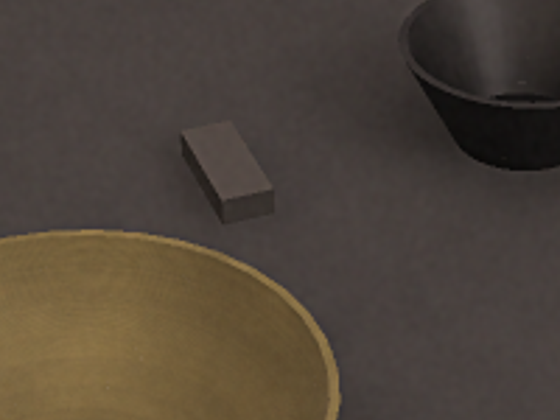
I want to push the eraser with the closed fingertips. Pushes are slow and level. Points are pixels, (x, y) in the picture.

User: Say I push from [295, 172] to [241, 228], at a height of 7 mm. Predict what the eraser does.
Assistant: It slides, and turns clockwise by about 25° (seen from above).
